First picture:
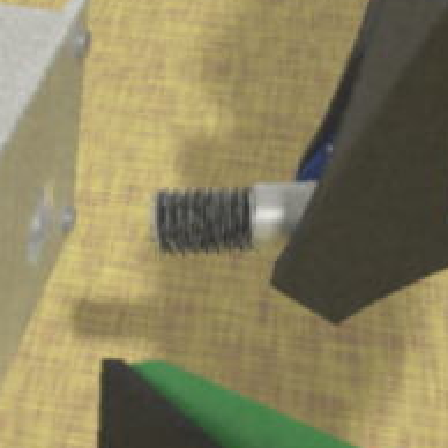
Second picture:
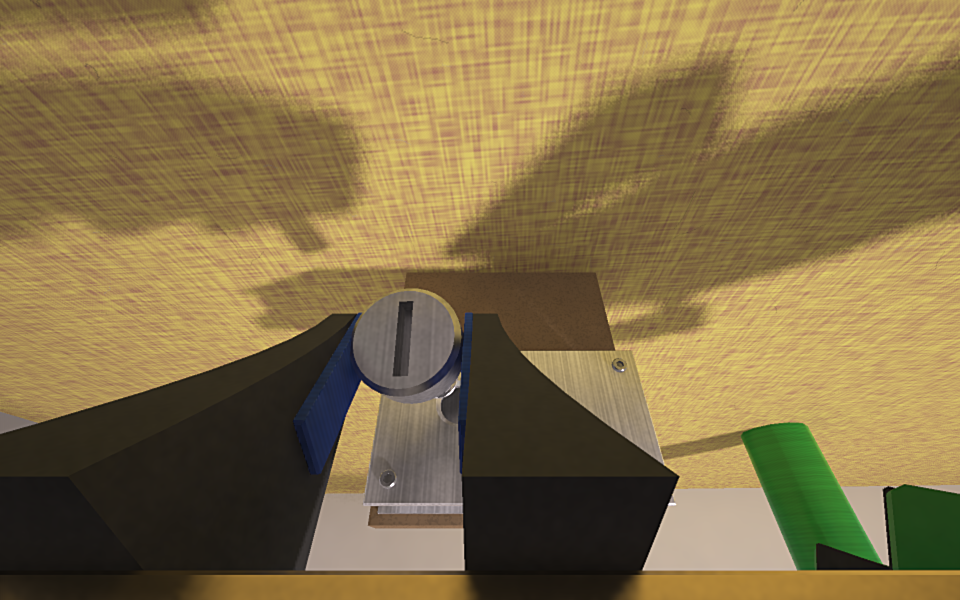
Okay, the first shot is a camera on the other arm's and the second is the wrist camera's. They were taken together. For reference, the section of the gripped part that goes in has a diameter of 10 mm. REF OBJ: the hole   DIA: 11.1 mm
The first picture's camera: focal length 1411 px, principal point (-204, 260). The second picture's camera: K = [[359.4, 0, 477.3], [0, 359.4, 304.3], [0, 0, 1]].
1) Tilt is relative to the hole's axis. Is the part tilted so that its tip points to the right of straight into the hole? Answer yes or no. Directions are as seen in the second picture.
yes

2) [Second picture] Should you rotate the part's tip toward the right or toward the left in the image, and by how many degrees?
Toward the left, 7°

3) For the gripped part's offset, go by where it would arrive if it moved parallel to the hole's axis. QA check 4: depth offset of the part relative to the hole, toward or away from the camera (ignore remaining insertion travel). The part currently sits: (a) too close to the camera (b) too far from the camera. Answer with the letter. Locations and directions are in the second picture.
b

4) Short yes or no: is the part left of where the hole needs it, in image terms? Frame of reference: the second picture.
Yes

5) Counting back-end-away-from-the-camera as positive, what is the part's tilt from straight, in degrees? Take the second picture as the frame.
-11 degrees

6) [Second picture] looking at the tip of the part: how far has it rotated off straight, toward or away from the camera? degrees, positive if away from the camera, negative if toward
+11°

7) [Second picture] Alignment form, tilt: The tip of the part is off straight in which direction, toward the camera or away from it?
The tip is off straight by 11° away from the camera.
